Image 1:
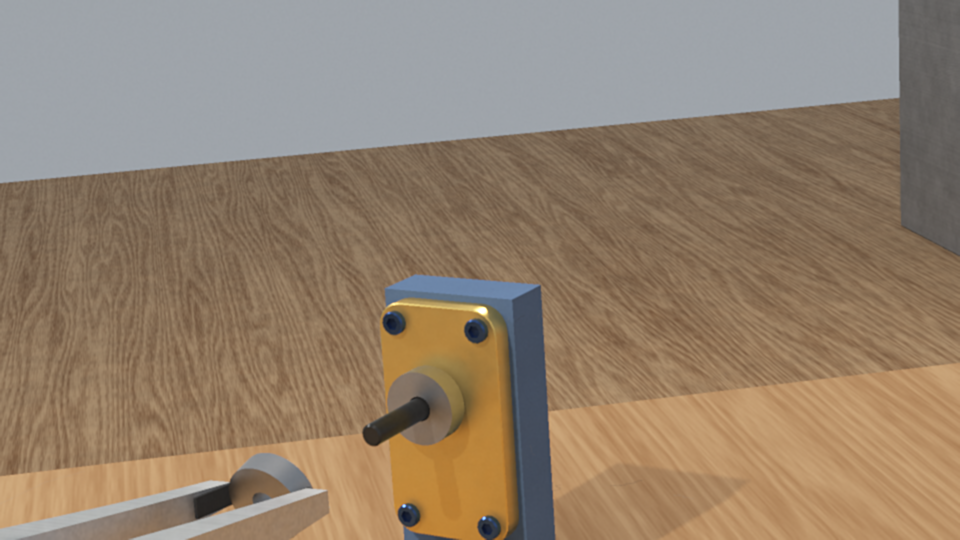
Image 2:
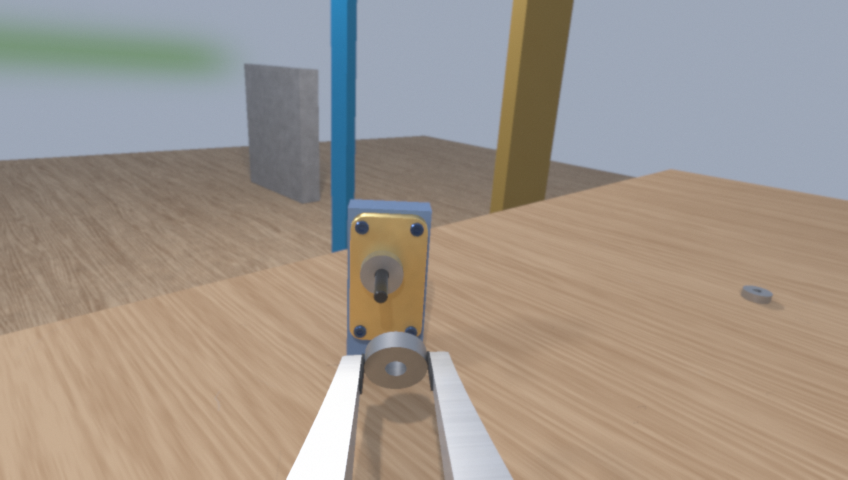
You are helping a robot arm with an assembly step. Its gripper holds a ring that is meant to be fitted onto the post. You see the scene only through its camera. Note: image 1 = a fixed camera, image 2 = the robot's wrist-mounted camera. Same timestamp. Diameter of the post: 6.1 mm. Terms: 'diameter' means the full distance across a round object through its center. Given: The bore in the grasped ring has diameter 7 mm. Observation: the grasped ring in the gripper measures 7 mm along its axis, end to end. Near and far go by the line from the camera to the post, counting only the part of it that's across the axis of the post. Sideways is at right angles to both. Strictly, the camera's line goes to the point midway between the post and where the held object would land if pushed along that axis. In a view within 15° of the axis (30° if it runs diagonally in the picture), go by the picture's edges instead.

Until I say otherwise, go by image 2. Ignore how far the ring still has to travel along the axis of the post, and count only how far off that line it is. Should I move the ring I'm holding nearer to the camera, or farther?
I should move it farther.
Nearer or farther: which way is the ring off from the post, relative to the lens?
Nearer
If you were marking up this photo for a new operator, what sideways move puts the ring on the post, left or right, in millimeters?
Left, 6.2 mm
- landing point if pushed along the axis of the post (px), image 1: (389, 427)
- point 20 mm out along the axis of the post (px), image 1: (326, 460)
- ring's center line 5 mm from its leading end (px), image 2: (395, 364)
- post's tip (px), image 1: (370, 436)
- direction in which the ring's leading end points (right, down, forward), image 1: [0.48, -0.49, 0.73]
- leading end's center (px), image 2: (396, 352)
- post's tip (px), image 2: (380, 297)
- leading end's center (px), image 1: (281, 488)
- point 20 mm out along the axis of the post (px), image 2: (379, 320)
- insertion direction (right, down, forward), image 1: [0.51, -0.24, 0.83]
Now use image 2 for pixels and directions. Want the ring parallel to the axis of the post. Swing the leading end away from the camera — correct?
yes
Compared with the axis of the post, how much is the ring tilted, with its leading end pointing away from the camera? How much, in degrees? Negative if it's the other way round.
-16
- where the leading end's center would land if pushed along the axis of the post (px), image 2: (395, 291)
